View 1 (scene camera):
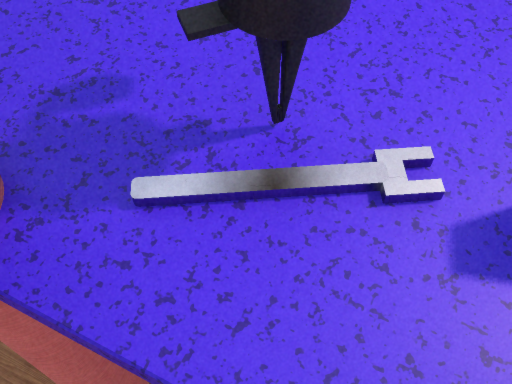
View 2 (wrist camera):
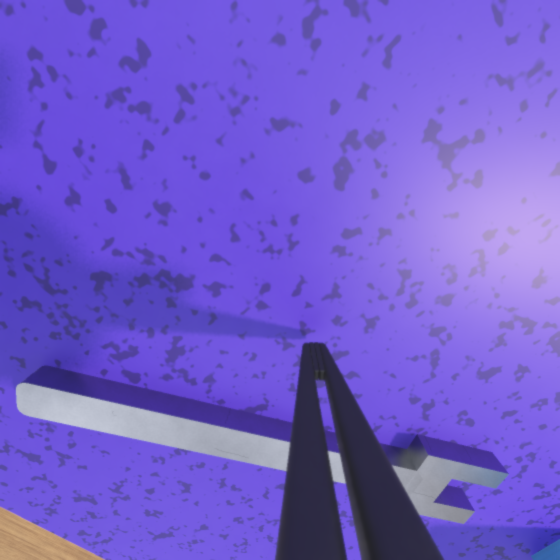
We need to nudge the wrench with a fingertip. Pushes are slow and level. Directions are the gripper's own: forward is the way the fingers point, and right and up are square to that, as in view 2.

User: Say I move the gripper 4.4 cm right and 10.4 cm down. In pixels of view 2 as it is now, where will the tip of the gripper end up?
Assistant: [386, 512]

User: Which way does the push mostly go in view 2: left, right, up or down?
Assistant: down

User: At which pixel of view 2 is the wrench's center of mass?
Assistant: [293, 447]

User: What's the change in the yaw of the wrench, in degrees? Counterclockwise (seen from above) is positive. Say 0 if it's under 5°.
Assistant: -18

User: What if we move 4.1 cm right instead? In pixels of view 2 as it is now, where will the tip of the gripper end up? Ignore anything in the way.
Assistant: [417, 346]

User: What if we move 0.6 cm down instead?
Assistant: [312, 359]

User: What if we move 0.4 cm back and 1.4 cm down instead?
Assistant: [313, 383]

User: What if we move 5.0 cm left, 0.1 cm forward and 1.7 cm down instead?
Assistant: [192, 377]

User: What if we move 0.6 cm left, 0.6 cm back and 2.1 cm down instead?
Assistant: [297, 399]

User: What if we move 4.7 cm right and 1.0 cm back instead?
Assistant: [448, 363]
